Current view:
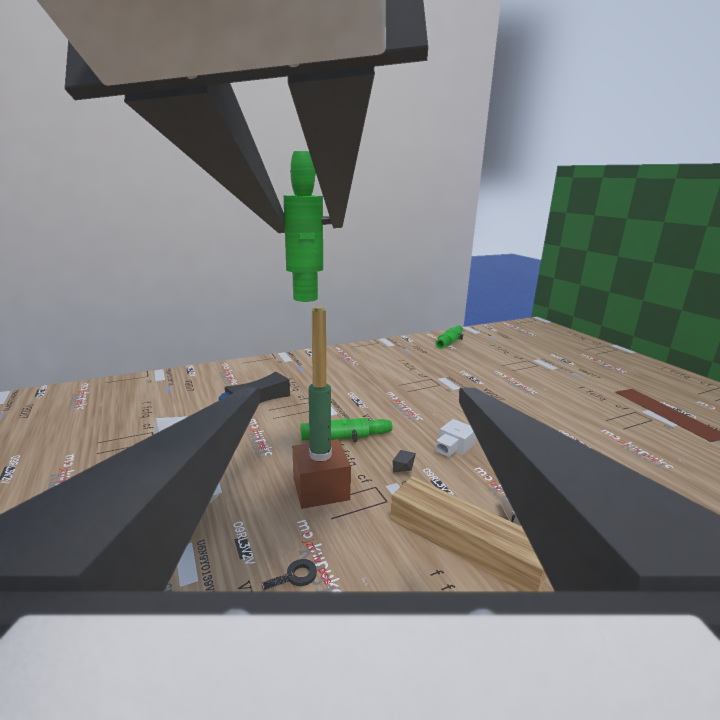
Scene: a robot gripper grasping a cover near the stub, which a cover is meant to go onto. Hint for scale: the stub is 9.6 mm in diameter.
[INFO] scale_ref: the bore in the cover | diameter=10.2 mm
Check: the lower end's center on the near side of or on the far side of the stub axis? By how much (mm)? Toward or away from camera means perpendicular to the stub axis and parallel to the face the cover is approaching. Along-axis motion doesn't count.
Can't tell exactly from this view: somewhere between 10.0 mm to the near side and 1.0 mm to the far side. A closer look or another angle would help.
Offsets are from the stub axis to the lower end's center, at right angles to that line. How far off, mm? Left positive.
8.1 mm
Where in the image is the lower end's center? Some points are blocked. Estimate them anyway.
[305, 298]
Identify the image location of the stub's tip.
[318, 307]
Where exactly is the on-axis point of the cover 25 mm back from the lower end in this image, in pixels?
[304, 258]
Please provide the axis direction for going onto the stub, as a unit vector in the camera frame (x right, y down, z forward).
[-0.02, 0.93, 0.38]
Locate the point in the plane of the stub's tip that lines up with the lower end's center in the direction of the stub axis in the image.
[305, 309]
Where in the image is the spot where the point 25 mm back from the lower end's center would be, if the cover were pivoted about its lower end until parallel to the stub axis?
[304, 258]
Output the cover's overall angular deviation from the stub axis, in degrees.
0.2
